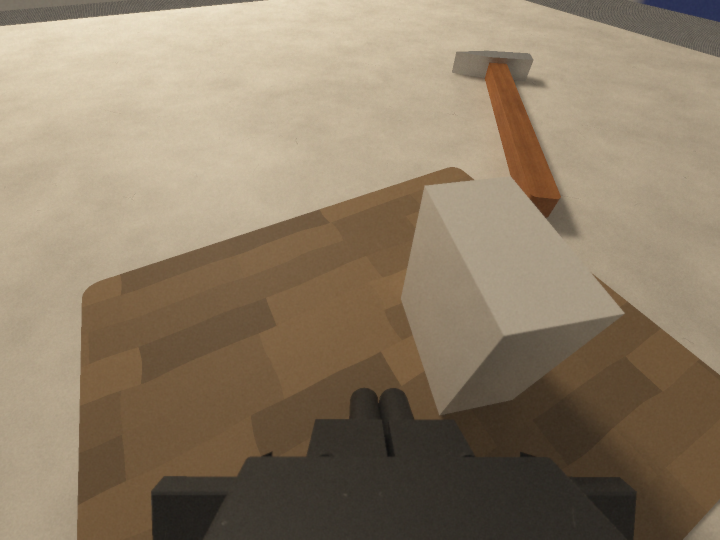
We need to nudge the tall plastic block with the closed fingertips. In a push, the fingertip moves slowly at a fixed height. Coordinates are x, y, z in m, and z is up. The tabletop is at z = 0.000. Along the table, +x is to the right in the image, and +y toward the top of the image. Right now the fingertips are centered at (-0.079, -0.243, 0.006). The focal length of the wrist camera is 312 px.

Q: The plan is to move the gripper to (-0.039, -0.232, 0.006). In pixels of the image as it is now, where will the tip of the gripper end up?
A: (464, 381)

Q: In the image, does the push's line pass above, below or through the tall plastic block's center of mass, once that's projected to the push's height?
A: Below it

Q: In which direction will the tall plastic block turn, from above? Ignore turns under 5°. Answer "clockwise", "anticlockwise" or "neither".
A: anticlockwise
